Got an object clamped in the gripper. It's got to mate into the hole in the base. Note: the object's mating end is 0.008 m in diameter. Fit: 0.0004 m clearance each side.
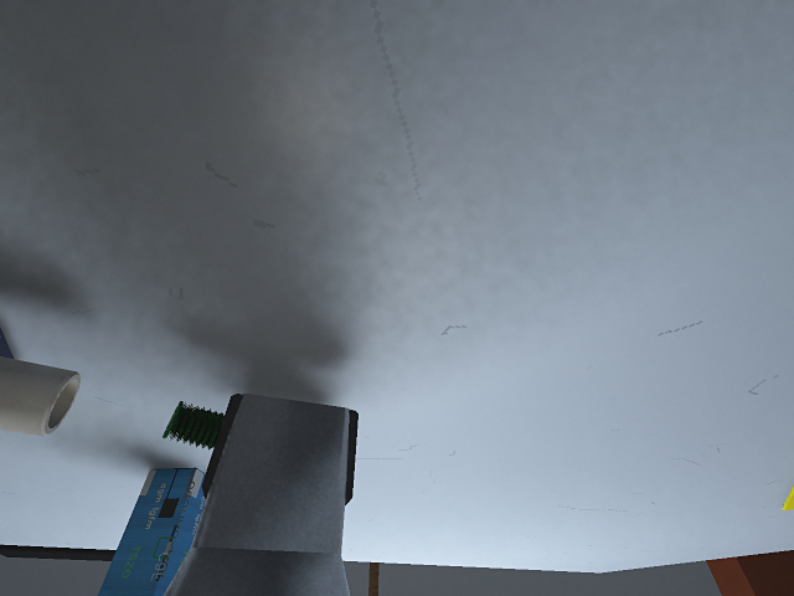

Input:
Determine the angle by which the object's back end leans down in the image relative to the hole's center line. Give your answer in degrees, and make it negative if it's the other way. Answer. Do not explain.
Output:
5.2
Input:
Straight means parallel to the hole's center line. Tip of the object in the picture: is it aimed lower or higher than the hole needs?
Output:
higher
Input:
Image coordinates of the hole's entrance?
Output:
[63, 403]
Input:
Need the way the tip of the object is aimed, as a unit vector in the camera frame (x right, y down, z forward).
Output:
[-0.81, -0.42, -0.41]
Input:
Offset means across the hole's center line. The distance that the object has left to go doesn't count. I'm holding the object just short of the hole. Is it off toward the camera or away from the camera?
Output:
It's off away from the camera.
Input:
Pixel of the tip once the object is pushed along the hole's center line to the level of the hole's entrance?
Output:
[70, 401]
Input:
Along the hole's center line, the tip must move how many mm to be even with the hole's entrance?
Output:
17.3 mm
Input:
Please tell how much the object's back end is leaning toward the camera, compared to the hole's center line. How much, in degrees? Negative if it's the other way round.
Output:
-5.6
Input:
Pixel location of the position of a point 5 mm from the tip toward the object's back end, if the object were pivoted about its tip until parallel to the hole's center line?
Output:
[197, 423]
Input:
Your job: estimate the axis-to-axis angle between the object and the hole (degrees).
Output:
7.6 degrees
